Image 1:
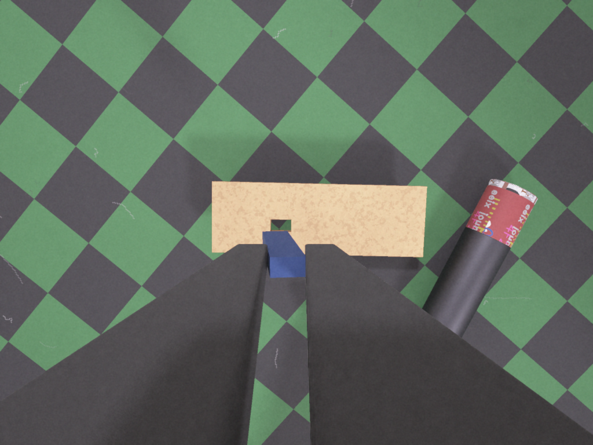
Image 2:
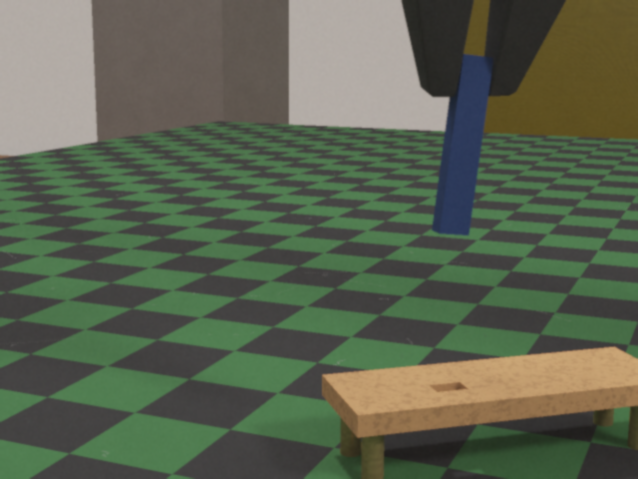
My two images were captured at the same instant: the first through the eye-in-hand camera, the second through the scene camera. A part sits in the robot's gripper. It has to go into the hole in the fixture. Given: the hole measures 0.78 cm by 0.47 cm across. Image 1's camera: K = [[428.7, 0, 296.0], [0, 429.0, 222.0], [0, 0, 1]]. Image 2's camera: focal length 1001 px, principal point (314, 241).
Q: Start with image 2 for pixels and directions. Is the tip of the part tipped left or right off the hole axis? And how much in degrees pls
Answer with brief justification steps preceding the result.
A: Tip at (450, 233)
30 mm back along its center line: (468, 98)
If it were straight, that would be at (454, 97)
The difference has a component of 14.1 px right
At about 4.64 px/mm, that's 14.1 / 4.64 = 3.0 mm
Its back end leans asin(3.0 / 30) = 6° that way, so its tip points left
Answer: 6° left
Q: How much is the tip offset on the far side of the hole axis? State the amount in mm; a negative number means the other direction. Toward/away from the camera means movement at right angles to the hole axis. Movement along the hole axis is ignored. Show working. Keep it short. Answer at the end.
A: Tip at (450, 233), hole at (448, 387)
Gap along the axis ≈ 36.0 mm
Pushed straight in, it lands at (445, 386)
Its miss has a component of 0.9 px away from the camera
Scale that way ≈ 1.5 px/mm
Offset = 0.9 / 1.5 = 0.6 mm
Answer: 0.6
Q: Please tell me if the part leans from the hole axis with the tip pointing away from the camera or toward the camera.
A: Toward
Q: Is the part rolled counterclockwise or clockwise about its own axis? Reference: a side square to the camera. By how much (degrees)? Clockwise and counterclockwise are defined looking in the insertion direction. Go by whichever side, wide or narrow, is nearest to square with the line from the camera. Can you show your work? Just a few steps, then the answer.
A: Across its tip, its midline runs from (435, 232) to (464, 233)
Square to the camera, that would run from (434, 230) to (466, 235)
So it's rolled about 27° counterclockwise
Answer: 27° counterclockwise
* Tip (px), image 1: (275, 238)
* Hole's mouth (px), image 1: (280, 225)
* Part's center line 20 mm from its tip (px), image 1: (280, 250)
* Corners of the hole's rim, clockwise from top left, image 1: (270, 219), (291, 219), (291, 232), (270, 231)
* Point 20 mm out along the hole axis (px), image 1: (278, 233)
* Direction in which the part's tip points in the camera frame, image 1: [-0.12, -0.11, 0.99]
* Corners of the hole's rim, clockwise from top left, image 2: (428, 385), (459, 382), (468, 388), (436, 392)
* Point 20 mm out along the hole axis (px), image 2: (451, 303)
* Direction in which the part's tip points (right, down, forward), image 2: [-0.11, 0.98, 0.17]
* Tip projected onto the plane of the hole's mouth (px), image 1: (279, 223)
